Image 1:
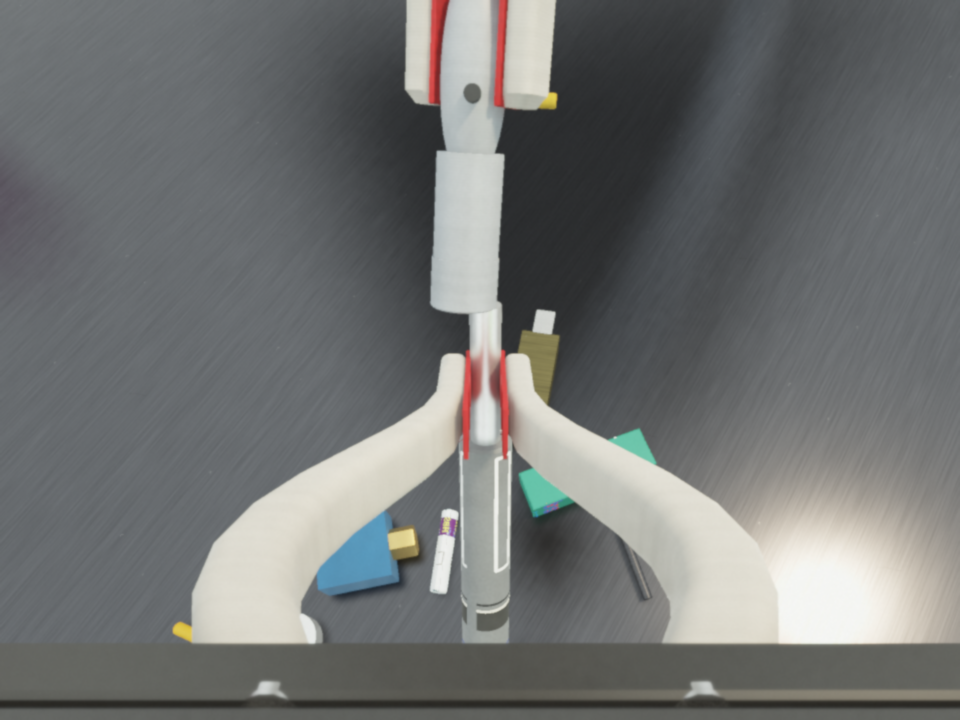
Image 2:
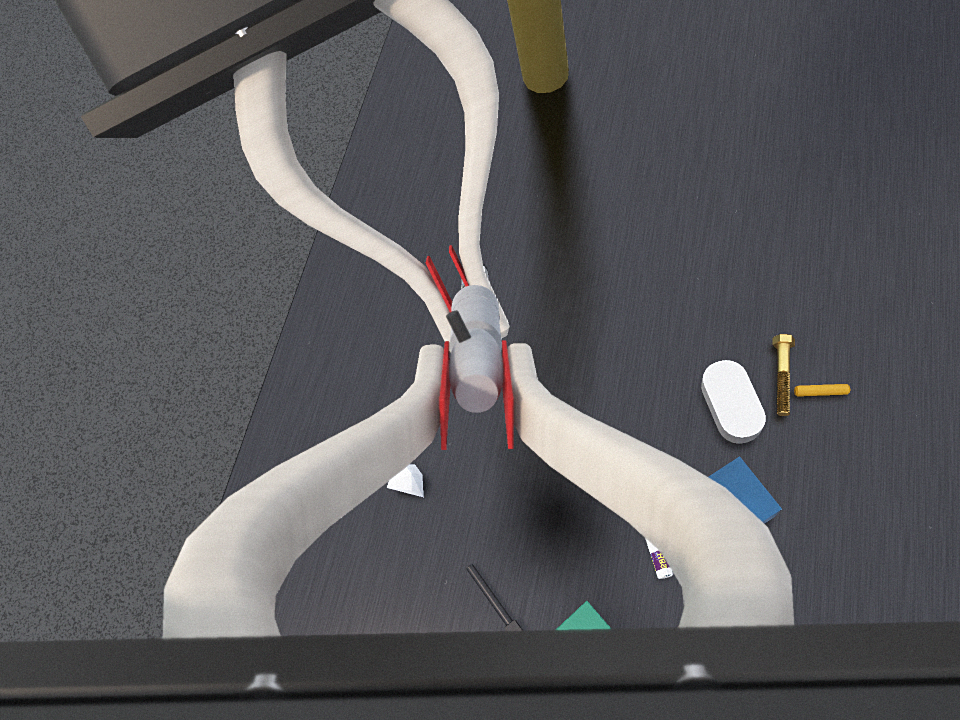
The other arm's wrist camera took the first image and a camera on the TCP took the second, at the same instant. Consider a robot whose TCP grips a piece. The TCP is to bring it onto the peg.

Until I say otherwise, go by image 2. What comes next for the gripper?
Tilt the piece's rear end 7 degrees up in the image, pivoting on its leading end. Move the piece 1 mm right and 11 mm down in the image. Then guide it straight on.
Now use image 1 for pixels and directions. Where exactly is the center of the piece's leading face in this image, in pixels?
[463, 306]
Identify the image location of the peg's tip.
[485, 304]
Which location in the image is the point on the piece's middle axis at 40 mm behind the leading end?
[474, 61]
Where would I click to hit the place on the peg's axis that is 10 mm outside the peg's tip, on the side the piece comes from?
[485, 254]
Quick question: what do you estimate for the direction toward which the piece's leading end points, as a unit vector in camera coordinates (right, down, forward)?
[-0.06, 0.95, 0.30]
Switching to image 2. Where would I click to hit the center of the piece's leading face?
[475, 307]
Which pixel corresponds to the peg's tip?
[479, 348]
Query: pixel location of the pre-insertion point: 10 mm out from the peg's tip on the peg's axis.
[479, 358]
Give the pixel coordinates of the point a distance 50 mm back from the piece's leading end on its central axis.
[476, 392]
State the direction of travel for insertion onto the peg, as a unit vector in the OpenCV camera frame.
[-0.02, -0.27, 0.96]
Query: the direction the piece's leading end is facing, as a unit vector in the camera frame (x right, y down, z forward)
[-0.02, -0.38, 0.92]
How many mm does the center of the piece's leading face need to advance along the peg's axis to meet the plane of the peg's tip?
4 mm
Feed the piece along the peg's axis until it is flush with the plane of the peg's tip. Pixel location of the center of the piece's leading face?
[475, 304]
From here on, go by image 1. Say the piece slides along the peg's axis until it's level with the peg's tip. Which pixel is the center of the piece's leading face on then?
[463, 324]
